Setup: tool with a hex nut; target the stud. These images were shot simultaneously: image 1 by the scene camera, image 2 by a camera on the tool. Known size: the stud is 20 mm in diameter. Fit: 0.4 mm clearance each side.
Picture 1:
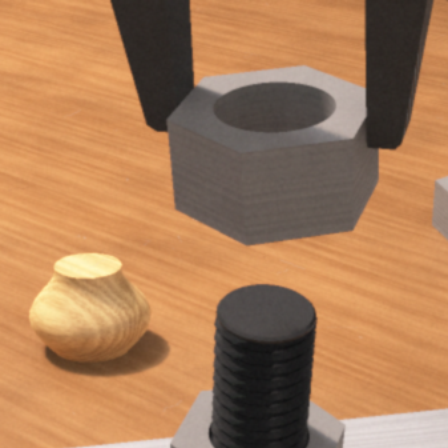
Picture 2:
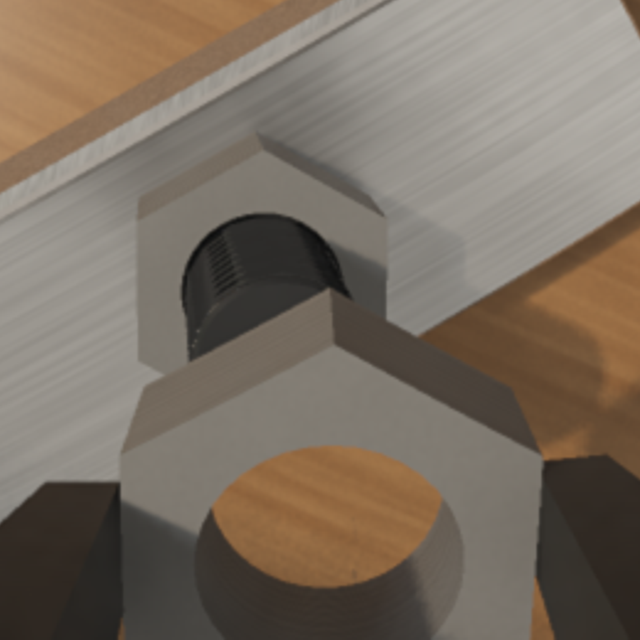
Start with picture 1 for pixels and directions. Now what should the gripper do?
Swing the hex nut's rear end 5.3° to the right, pivoting on its leading end. Shift the hex nut 1 mm to the left and 3 mm further from the camera. Then guide it straight on.

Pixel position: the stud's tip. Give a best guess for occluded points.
x=266, y=309

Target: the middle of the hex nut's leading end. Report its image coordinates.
x=278, y=196

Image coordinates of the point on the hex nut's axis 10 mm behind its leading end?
x=276, y=144

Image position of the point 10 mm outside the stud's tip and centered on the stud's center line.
x=269, y=265

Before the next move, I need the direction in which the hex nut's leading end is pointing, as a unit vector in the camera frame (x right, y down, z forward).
[0.02, 0.81, 0.59]

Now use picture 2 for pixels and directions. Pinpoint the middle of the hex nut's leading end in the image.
x=326, y=485

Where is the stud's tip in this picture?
x=282, y=364

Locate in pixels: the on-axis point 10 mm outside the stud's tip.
x=290, y=395

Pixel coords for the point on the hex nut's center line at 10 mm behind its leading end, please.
x=328, y=531

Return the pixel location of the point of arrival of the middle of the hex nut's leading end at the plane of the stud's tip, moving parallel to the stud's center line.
x=298, y=390

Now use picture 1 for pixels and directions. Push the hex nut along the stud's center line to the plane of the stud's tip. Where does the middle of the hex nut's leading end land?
x=270, y=320

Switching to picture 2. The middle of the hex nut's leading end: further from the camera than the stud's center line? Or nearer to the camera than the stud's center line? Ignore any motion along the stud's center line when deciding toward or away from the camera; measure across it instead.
further

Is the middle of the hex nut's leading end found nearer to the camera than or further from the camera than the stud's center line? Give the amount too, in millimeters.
3 mm further
